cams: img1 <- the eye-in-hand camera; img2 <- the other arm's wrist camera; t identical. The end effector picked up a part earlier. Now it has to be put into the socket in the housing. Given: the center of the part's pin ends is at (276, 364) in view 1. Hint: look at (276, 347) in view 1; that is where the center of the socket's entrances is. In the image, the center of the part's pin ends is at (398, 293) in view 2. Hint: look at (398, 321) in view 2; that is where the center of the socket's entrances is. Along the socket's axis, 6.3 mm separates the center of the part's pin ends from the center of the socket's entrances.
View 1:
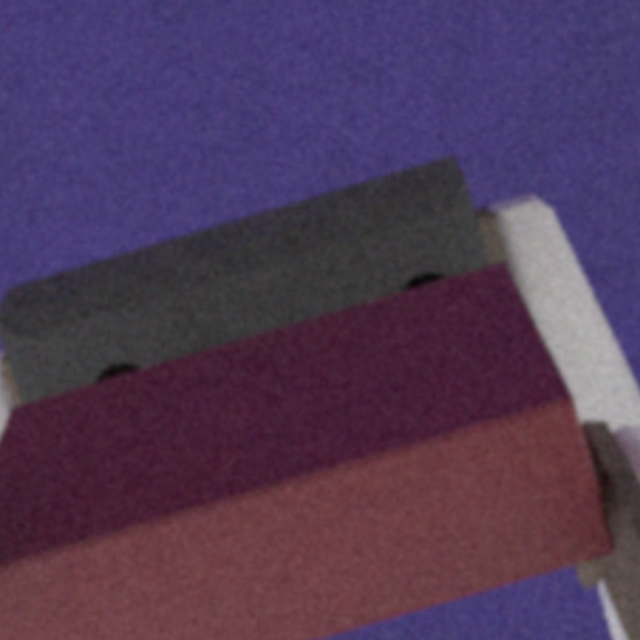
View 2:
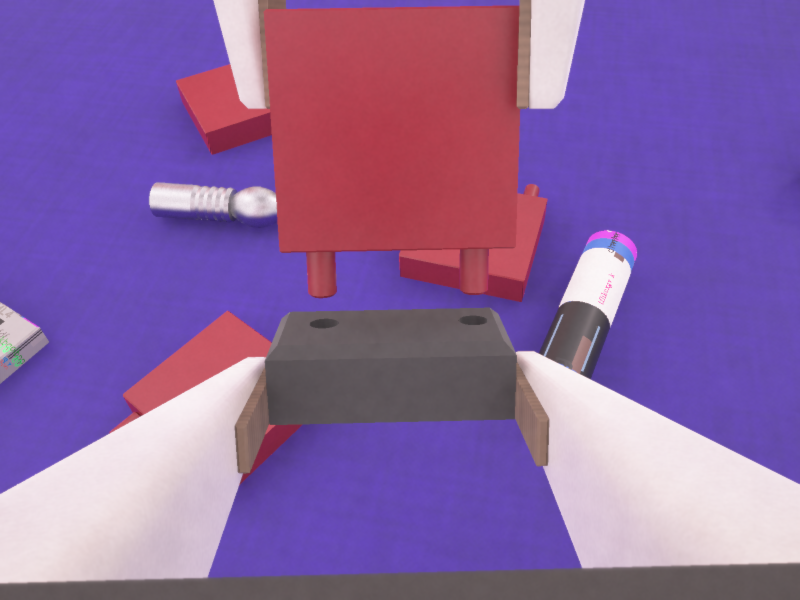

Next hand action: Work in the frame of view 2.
It's lined up and straight, so guide it straight in.
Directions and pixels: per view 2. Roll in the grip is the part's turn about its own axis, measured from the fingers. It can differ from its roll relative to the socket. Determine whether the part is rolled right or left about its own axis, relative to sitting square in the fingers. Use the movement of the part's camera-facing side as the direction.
right
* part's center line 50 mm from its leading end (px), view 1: (278, 544)
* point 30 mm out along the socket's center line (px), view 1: (277, 438)
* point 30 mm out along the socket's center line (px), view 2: (396, 179)
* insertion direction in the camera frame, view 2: [0.02, 0.95, 0.30]
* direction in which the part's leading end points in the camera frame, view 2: [0.02, 0.95, 0.30]
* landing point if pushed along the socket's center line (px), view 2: (398, 321)
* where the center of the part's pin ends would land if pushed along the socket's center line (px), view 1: (276, 347)
